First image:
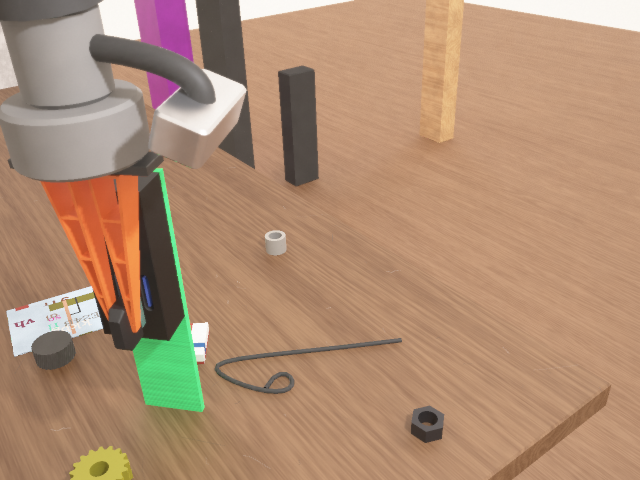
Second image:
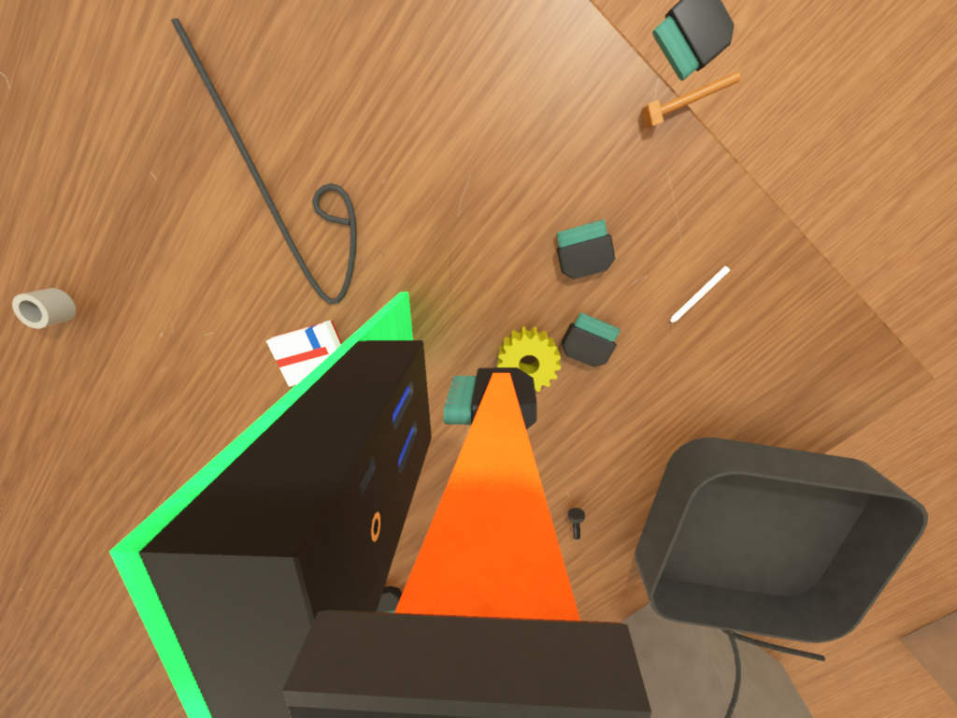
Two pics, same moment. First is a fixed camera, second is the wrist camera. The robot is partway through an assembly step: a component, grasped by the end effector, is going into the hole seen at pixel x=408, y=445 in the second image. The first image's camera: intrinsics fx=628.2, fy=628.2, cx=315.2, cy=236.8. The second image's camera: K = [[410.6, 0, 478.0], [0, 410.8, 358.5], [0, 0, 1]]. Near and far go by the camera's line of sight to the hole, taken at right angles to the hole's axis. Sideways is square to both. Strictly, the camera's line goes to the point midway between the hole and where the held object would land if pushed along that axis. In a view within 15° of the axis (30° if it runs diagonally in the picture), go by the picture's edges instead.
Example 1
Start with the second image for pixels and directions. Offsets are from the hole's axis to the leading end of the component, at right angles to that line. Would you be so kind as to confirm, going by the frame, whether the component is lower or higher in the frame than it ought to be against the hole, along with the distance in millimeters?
Higher, 18.0 mm
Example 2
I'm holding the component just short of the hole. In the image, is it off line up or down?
up
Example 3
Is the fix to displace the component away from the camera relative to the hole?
Yes
